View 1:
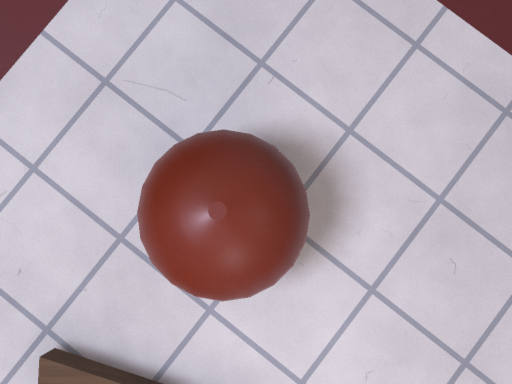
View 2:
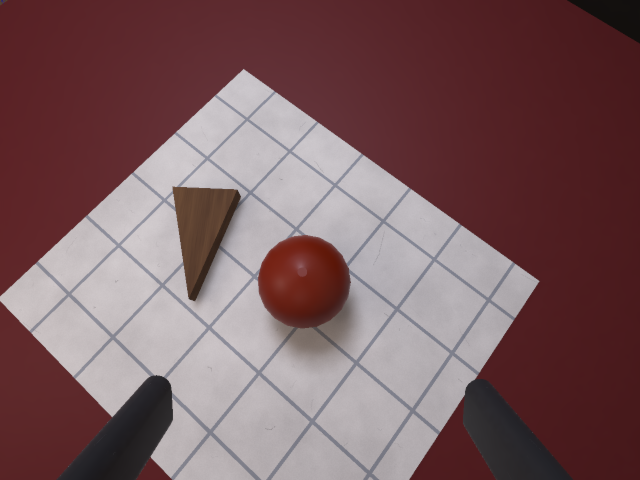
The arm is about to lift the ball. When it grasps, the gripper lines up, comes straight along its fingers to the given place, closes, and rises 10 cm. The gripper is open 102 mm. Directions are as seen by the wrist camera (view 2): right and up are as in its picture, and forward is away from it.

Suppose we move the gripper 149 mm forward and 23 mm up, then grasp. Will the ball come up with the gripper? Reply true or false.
true
